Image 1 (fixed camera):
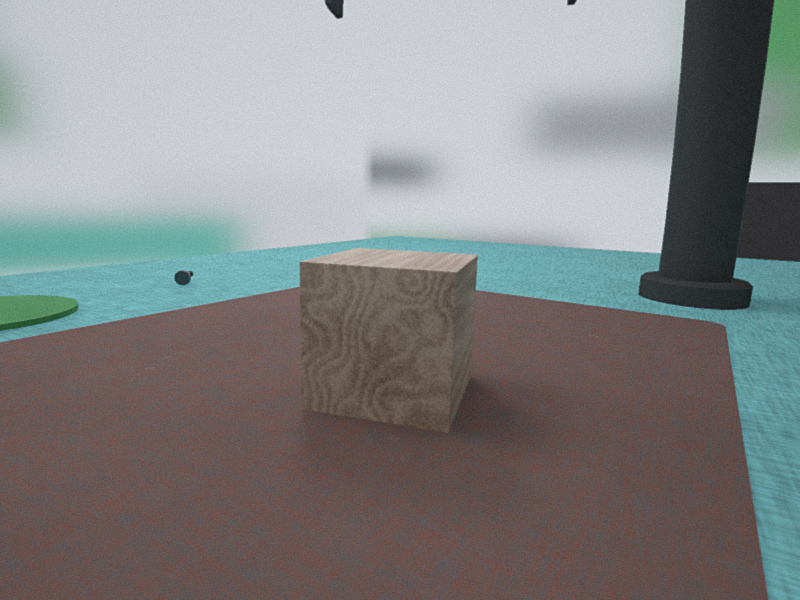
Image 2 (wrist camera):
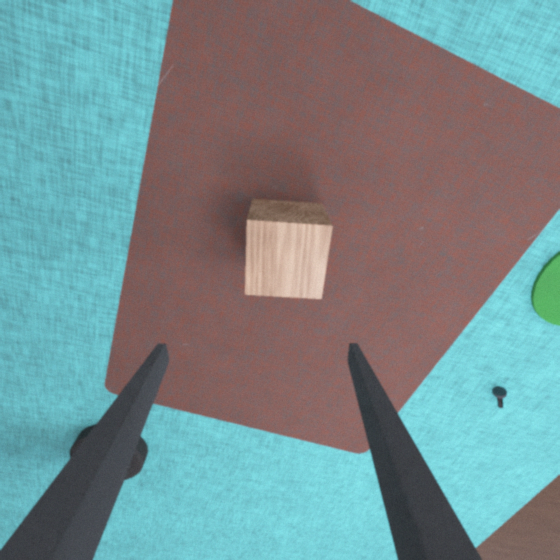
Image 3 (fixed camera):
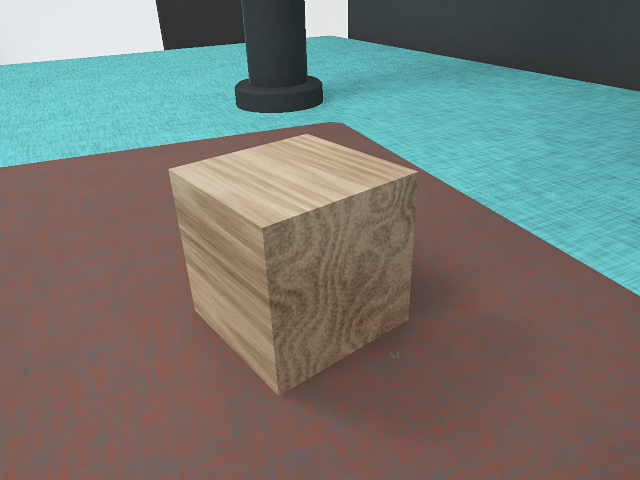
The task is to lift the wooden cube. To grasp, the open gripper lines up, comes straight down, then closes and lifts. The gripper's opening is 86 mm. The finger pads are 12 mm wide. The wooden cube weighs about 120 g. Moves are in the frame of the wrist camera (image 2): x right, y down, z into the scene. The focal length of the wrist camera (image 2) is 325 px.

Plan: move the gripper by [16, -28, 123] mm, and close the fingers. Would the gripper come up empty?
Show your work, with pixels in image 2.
Open fingertips: [235, 287] and [336, 287]
Their height above the table: 32 mm
Way in: clear.
The fingers overlap it by 27 mm from their tips.
They meet a corner or a slope.
That's too steep for friction to hold.
Answer: Yes.
